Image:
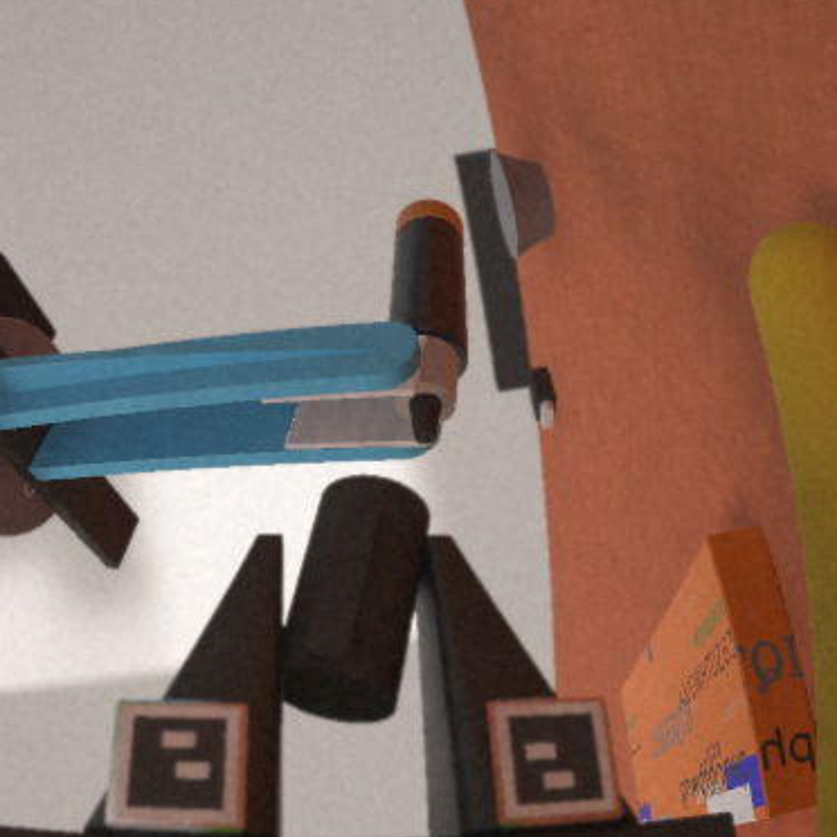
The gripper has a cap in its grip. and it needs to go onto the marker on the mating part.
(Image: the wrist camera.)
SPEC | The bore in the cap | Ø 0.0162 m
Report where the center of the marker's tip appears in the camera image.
(424, 437)

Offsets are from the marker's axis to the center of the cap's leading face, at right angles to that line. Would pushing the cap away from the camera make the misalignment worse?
No

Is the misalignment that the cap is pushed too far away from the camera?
No

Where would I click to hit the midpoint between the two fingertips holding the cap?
(352, 557)

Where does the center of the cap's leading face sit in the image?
(375, 510)

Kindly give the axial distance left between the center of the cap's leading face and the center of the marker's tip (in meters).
0.0286

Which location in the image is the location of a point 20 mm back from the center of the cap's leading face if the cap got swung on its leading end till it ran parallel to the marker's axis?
(365, 610)

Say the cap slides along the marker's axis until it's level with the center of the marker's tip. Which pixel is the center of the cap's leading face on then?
(385, 395)

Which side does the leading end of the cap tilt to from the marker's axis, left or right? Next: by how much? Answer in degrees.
6 deg right

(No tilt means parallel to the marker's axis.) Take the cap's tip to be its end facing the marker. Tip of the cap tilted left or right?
Right

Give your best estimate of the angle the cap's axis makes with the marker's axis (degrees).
6
